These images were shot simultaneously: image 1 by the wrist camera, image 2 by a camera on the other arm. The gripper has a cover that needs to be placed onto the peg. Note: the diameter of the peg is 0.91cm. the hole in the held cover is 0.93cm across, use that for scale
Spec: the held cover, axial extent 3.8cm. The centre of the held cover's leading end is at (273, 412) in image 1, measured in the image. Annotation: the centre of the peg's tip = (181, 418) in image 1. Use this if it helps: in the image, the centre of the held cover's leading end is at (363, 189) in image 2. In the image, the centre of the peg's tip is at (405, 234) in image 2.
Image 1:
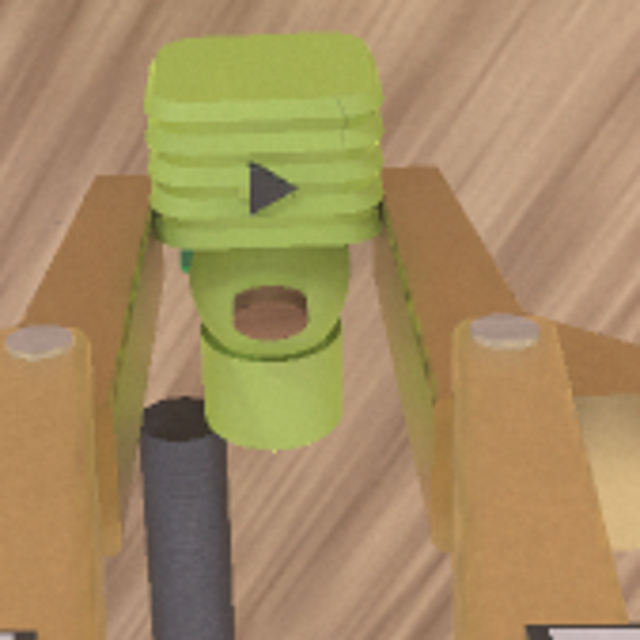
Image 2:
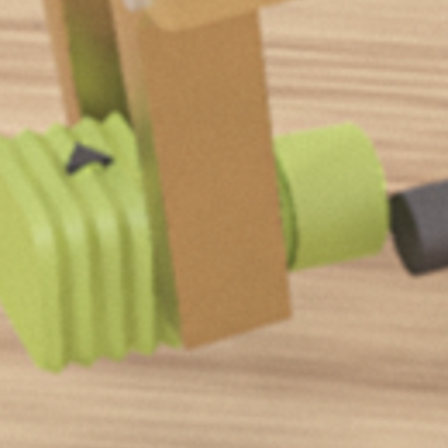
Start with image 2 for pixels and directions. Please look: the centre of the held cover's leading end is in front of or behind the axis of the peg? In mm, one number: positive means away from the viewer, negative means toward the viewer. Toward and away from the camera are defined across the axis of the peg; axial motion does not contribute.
8
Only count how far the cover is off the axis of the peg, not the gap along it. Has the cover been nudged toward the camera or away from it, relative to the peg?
Away from it
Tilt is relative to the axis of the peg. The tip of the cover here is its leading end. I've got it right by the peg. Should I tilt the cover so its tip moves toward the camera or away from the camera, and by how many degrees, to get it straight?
Tip toward the camera, 2°
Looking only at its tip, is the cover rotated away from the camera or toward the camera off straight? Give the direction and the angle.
Away from the camera, 2°
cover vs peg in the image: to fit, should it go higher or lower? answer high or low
low
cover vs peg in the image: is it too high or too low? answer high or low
high
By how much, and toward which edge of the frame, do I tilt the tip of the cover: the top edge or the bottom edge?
3° toward the top edge
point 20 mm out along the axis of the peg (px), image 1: (171, 239)
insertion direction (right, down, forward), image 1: [0.05, 0.94, 0.35]
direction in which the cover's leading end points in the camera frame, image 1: [0.06, 0.91, 0.41]
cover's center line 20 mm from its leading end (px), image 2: (181, 224)
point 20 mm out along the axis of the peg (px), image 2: (220, 282)
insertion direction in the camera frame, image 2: [0.89, -0.26, 0.38]
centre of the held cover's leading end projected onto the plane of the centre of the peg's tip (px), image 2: (368, 188)
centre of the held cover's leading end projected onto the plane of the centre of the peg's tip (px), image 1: (274, 417)
